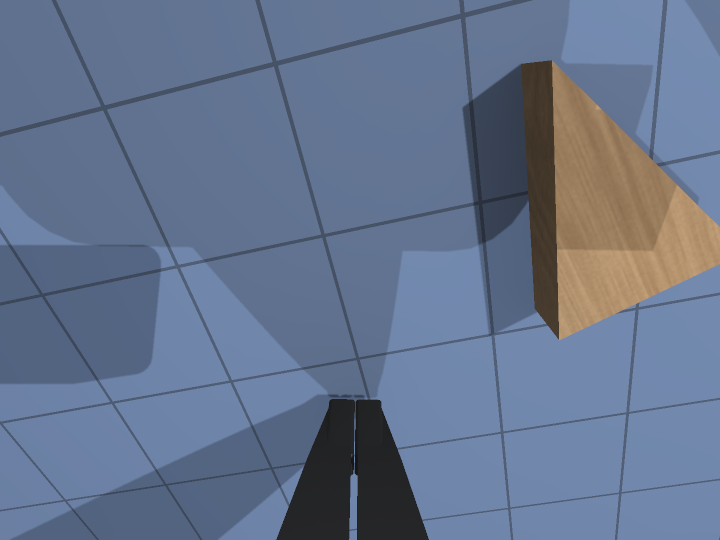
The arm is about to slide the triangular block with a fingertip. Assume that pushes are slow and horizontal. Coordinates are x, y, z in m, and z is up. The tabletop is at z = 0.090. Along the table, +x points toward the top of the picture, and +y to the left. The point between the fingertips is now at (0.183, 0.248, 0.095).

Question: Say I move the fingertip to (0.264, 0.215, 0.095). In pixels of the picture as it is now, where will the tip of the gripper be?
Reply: (543, 52)

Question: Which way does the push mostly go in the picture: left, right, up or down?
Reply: up

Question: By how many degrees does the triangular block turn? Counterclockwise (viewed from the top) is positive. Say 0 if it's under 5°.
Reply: -15
